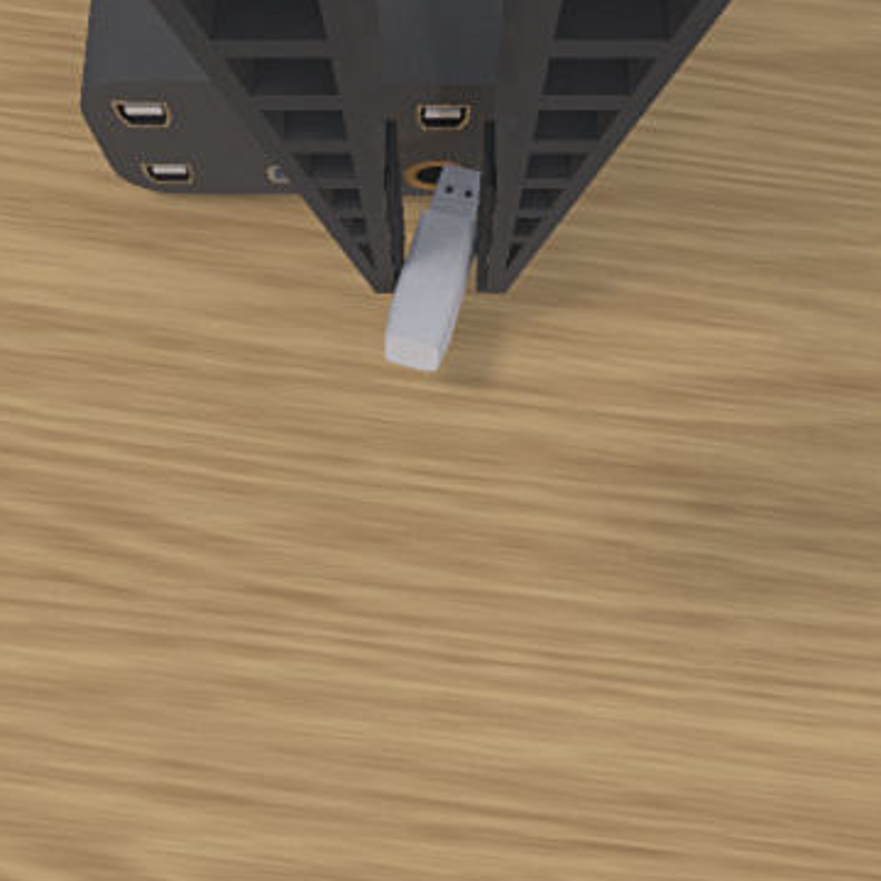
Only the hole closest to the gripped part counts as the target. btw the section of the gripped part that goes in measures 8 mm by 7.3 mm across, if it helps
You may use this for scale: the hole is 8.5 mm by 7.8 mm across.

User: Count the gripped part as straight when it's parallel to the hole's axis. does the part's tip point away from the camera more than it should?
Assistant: yes

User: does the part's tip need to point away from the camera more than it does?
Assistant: no

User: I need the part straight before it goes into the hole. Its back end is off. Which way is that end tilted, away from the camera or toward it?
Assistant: Toward the camera.

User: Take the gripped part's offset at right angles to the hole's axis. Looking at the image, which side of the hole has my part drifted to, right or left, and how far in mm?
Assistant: Right, 3.8 mm

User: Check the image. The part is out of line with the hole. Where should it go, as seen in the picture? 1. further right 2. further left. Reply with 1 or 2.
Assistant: 2

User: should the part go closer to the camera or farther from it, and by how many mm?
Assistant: closer to the camera, 3.4 mm

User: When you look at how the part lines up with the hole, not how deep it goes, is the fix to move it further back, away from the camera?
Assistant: No

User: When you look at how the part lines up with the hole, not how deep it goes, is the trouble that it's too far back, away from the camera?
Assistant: Yes

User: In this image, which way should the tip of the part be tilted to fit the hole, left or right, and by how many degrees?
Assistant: Left, 15 degrees

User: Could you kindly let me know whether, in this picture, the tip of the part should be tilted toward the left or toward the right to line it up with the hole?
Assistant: The tip should be tilted toward the left.
